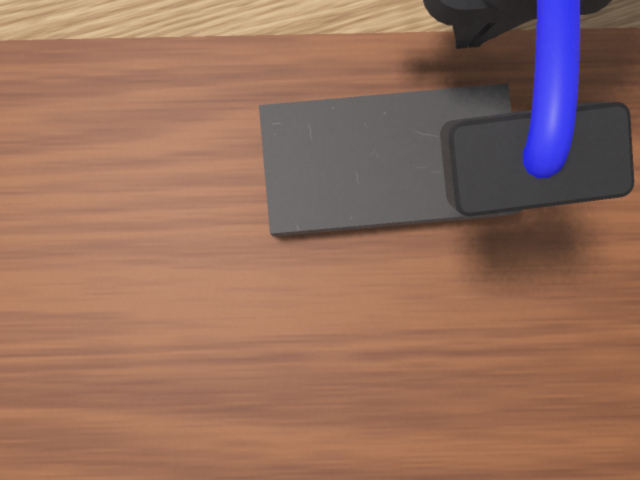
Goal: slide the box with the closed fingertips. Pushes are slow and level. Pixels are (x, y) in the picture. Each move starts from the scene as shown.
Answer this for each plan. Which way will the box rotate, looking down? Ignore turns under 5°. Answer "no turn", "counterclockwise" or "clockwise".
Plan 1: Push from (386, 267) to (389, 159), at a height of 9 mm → no turn
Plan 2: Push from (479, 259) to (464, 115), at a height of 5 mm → counterclockwise
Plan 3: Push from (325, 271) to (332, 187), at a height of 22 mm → clockwise
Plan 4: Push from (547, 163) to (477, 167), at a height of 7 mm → no turn
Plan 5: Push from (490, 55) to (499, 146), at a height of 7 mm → clockwise
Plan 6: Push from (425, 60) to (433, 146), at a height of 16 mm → clockwise
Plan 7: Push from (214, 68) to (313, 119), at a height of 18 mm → counterclockwise
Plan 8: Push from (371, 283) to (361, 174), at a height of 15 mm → clockwise
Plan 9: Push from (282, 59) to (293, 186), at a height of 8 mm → counterclockwise
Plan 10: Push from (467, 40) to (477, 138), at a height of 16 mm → clockwise
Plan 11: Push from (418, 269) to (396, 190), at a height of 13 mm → no turn
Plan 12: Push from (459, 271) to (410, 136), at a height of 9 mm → counterclockwise
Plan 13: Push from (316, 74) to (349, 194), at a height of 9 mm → counterclockwise
